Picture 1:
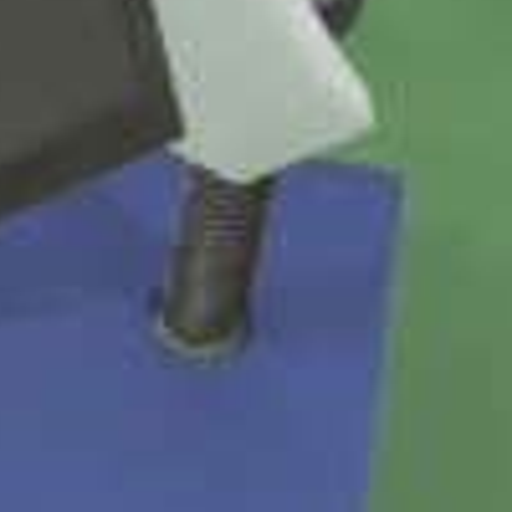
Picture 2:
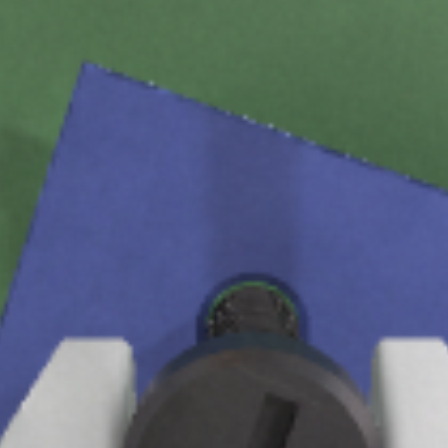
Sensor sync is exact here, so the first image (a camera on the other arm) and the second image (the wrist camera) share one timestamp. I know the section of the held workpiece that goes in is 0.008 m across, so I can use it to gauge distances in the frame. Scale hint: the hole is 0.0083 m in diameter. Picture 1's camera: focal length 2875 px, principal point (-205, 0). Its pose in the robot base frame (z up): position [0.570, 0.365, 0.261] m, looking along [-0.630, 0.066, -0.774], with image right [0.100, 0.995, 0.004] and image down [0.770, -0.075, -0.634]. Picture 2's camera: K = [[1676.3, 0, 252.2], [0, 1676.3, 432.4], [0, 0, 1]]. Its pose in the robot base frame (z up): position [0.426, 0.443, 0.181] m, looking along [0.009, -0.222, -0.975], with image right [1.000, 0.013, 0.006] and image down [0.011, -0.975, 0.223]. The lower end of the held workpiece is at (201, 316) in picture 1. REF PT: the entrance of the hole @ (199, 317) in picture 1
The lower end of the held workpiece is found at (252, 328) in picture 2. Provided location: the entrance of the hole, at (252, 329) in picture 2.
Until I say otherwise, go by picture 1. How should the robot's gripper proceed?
It's lined up and straight, so push it straight in.

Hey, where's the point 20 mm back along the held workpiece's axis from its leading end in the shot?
(227, 190)

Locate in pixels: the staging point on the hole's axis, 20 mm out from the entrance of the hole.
(225, 193)

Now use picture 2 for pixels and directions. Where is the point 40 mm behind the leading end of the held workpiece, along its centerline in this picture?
(252, 425)

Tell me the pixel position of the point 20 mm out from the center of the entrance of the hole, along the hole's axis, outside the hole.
(254, 372)

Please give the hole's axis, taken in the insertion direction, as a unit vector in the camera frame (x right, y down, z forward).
[-0.01, -0.22, 0.97]

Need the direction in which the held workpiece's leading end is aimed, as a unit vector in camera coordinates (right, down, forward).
[0.00, -0.22, 0.98]

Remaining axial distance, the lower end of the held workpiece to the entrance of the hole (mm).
0.2 mm

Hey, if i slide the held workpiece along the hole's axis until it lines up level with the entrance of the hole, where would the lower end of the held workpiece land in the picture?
(252, 328)

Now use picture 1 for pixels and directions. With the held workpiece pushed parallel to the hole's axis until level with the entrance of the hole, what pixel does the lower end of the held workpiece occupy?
(200, 317)
